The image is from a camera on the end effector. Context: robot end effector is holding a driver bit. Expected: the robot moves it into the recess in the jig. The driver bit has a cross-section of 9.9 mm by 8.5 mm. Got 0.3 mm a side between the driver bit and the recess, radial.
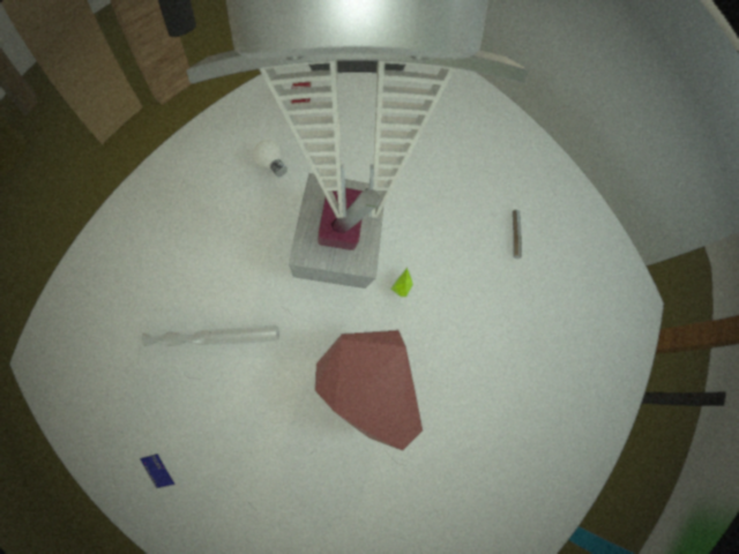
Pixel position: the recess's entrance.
[338, 225]
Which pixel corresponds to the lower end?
[340, 226]
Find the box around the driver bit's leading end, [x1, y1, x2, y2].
[334, 220, 346, 232]
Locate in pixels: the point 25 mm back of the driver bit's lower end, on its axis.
[352, 215]
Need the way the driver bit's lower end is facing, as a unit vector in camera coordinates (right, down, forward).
[-0.31, 0.08, 0.95]
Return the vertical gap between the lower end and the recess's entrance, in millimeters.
1.0
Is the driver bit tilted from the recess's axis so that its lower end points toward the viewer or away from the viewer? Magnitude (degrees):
5.6° away
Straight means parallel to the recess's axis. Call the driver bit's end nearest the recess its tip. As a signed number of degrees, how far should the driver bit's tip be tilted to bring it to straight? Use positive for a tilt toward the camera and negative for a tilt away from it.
+5.6°
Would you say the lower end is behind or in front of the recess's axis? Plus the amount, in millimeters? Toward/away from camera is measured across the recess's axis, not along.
1.2 mm in front
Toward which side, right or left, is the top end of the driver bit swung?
right
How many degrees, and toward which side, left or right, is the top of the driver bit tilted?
10.7 degrees, right
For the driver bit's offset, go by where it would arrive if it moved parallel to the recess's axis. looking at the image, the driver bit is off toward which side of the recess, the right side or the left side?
the right side
